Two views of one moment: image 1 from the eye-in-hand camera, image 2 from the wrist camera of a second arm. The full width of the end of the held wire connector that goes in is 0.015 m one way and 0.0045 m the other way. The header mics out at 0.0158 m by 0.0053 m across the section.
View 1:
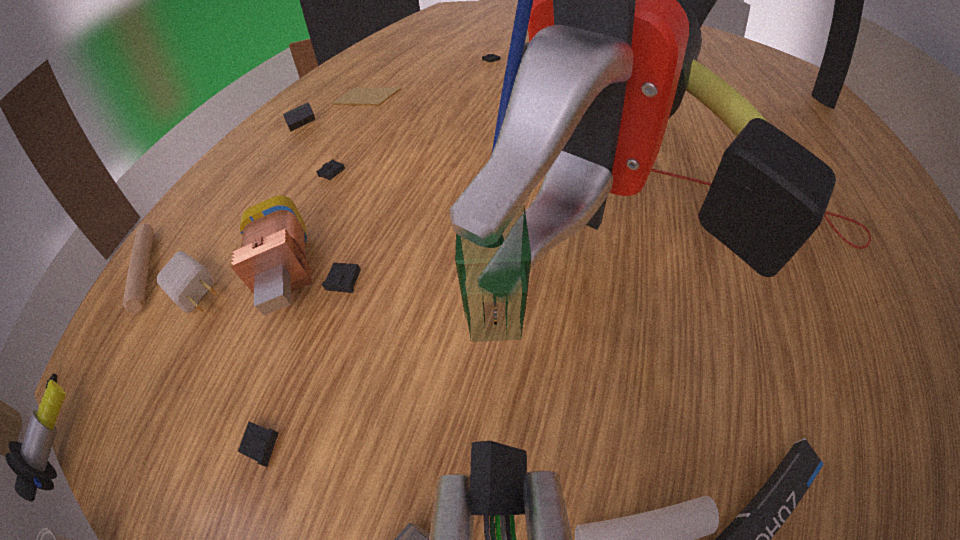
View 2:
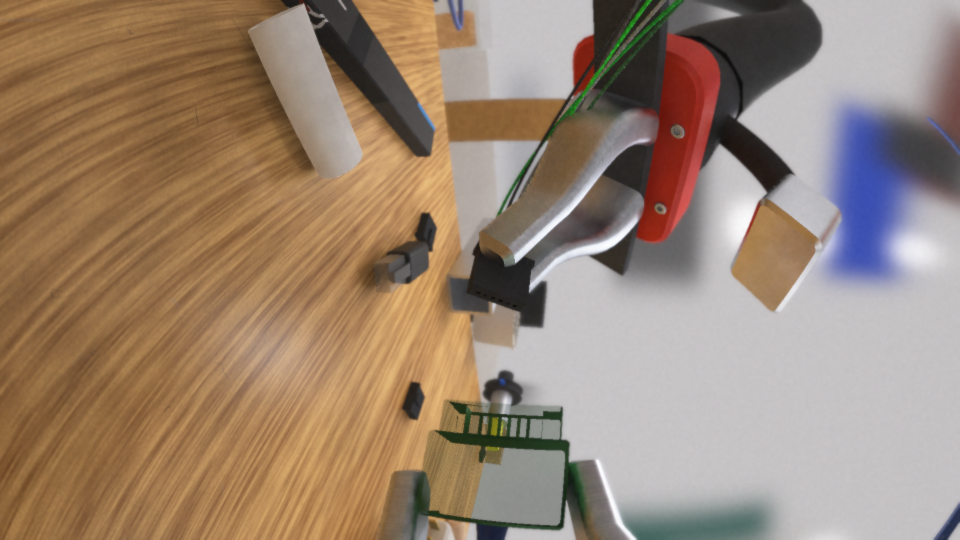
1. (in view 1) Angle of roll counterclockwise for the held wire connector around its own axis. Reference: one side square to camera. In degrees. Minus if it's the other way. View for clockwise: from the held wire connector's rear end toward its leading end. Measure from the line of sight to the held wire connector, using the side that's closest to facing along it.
31
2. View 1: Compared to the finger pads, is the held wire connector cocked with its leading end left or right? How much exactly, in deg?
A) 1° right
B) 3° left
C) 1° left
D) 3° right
D
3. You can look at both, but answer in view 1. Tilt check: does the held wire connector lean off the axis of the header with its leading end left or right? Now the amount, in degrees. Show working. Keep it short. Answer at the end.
Leading end at [500, 446]
10 mm back along its center line: [500, 492]
If it were straight, that would be at [502, 492]
The difference has a component of 2.2 px left
At about 4.96 px/mm, that's 2.2 / 4.96 = 0.4 mm
Its rear end leans asin(0.4 / 10) = 2° that way, so its leading end points right
So: right, 2°
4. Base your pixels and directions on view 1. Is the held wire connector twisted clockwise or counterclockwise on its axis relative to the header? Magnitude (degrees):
counterclockwise, 31°
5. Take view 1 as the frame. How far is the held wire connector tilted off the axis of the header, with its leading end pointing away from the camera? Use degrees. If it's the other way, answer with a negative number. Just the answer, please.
2
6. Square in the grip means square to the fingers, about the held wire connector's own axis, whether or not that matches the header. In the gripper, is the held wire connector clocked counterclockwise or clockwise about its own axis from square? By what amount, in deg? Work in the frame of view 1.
counterclockwise, 31°
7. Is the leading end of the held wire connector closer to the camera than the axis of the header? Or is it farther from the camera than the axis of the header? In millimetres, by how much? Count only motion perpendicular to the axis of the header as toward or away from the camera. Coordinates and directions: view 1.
farther, 4.8 mm
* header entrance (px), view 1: [495, 320]
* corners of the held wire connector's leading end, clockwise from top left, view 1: [471, 441], [490, 439], [526, 450], [509, 451]
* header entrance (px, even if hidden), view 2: [505, 411]
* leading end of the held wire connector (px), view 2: [496, 299]
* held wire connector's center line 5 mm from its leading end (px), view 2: [499, 283]
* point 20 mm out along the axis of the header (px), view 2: [513, 328]
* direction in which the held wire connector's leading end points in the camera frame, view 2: [-0.17, 0.77, -0.62]
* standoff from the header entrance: 28.0 mm
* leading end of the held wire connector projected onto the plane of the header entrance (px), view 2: [483, 409]
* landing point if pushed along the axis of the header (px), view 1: [496, 329]
